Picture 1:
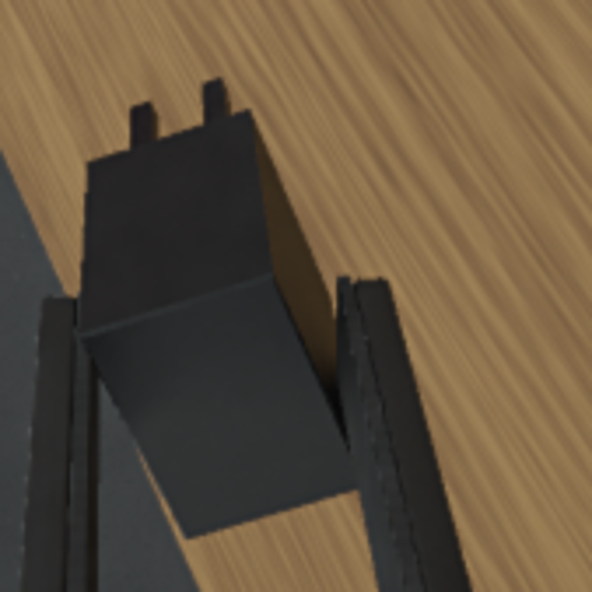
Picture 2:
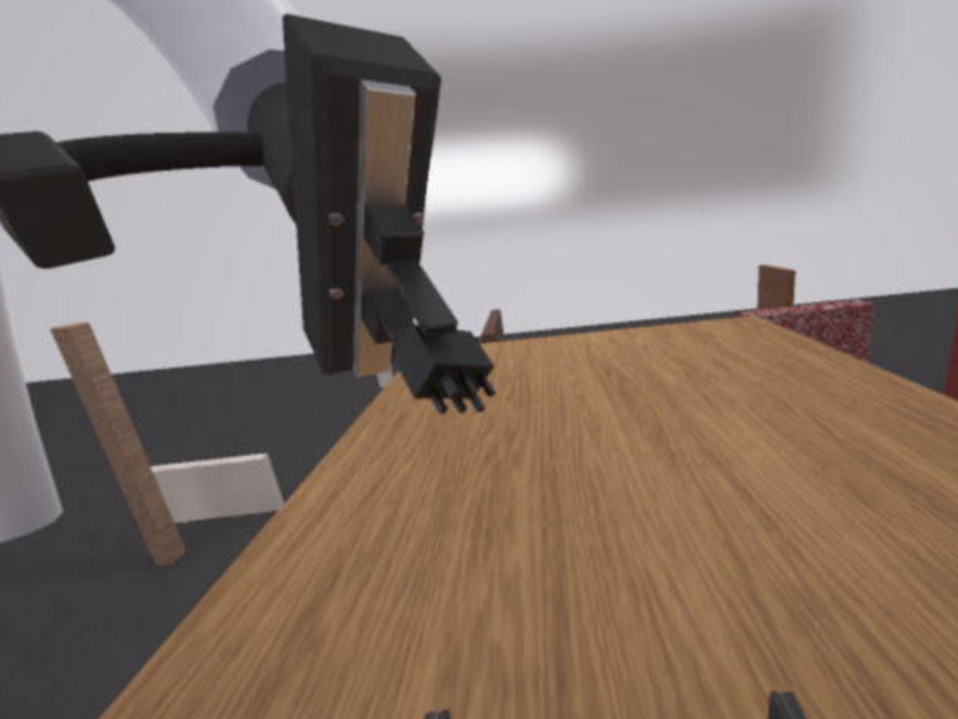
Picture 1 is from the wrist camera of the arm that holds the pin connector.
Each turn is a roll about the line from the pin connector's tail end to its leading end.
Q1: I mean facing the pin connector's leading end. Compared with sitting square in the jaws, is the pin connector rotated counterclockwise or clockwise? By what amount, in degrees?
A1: Clockwise, 19°
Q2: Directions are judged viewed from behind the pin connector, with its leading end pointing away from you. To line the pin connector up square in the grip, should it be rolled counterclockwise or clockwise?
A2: Clockwise
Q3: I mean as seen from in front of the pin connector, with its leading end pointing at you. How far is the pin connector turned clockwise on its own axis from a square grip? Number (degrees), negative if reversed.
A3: 19
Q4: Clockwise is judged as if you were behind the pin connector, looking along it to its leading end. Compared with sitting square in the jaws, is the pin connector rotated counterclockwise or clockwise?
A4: Counterclockwise
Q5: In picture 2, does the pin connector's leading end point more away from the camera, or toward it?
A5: Toward
